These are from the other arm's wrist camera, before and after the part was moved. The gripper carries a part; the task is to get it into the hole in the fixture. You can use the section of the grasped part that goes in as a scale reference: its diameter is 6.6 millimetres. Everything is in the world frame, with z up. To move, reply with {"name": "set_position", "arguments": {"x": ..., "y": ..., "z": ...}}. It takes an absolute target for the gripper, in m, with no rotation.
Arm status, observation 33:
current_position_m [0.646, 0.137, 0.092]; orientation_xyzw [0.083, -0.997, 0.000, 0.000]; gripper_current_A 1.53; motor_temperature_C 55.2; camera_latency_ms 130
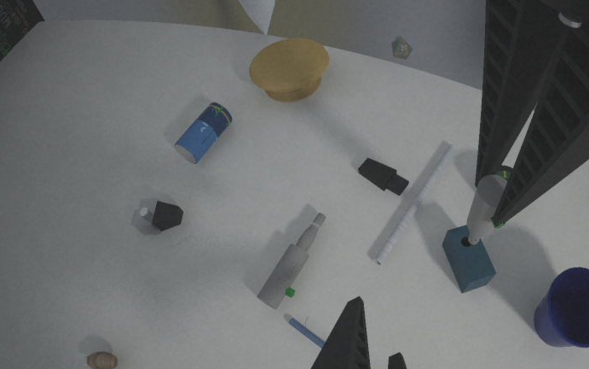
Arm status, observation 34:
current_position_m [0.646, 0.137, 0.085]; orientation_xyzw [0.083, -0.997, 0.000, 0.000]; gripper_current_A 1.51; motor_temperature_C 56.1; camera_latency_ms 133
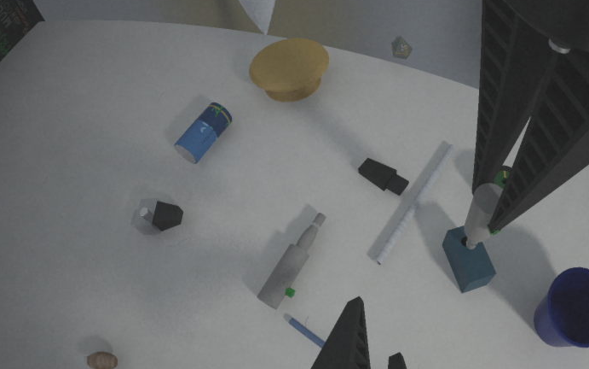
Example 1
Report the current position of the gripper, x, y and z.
[0.646, 0.137, 0.085]
